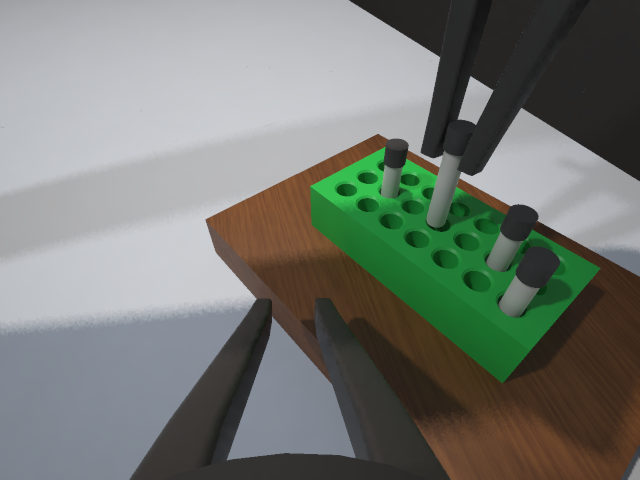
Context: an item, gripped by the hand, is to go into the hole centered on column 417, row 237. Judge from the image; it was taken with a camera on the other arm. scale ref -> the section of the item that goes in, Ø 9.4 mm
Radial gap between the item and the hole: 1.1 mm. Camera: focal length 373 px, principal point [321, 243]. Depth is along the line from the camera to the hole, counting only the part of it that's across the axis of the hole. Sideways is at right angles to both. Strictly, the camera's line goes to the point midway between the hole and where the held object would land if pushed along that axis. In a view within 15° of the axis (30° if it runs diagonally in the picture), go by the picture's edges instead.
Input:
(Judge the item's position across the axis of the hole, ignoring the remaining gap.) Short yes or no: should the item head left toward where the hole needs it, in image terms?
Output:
Yes
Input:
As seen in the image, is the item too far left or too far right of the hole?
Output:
Too far right
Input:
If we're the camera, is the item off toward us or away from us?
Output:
away from us
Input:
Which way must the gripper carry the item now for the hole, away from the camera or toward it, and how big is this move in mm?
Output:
Toward the camera, 13.1 mm.
